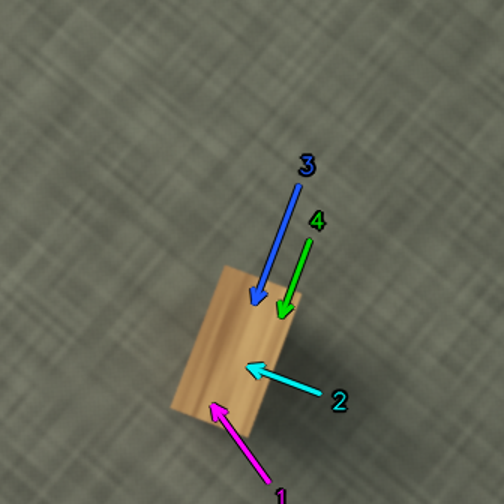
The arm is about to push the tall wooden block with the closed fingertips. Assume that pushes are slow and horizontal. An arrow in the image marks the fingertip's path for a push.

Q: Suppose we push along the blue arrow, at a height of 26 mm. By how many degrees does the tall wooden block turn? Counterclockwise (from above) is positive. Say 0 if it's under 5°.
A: 0
